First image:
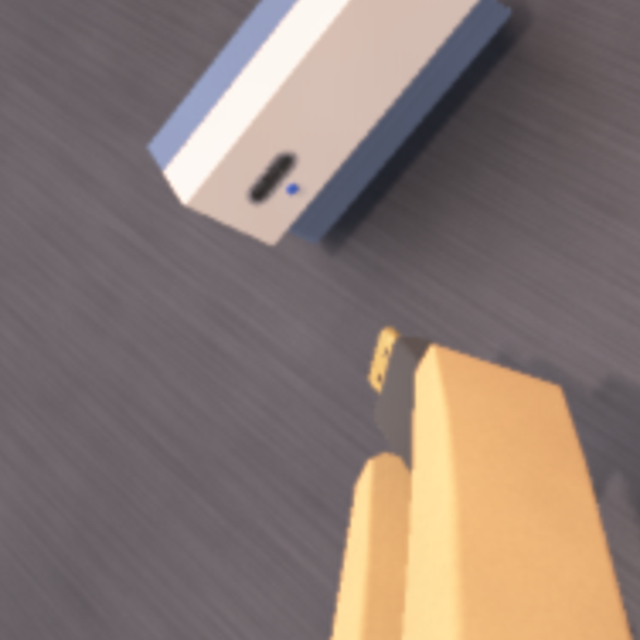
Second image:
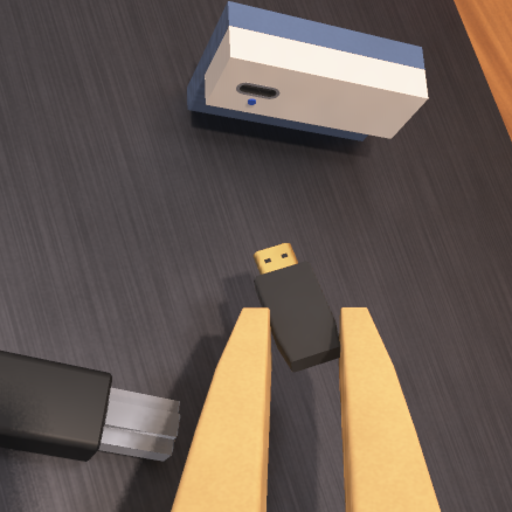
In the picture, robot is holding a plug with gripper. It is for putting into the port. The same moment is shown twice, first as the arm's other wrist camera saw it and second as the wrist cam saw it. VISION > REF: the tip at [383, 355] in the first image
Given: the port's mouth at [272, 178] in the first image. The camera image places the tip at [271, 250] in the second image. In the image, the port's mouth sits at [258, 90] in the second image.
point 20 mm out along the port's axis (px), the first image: [330, 261]
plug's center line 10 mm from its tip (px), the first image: [408, 389]
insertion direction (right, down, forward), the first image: [-0.49, -0.68, 0.54]
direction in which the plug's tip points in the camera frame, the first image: [-0.37, -0.47, 0.80]
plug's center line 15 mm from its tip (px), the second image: [294, 305]
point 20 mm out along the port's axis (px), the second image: [262, 168]
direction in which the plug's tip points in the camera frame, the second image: [-0.33, -0.79, 0.51]
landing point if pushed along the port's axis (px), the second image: [262, 82]
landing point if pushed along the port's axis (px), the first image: [256, 171]

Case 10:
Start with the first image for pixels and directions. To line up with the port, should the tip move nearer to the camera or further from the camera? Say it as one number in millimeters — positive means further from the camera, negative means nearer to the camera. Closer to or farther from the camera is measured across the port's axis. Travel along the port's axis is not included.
2.9

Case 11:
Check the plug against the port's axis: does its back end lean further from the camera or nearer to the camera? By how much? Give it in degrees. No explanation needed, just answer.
nearer, 21 degrees

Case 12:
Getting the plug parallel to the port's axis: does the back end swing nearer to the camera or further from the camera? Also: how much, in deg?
further, 21 degrees

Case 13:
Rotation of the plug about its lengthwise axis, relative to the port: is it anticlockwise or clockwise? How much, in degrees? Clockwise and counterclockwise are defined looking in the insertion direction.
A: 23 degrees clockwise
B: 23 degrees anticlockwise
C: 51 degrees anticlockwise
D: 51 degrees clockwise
B

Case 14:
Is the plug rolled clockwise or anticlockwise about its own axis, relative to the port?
anticlockwise

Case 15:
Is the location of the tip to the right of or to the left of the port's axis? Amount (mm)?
left, 1.3 mm
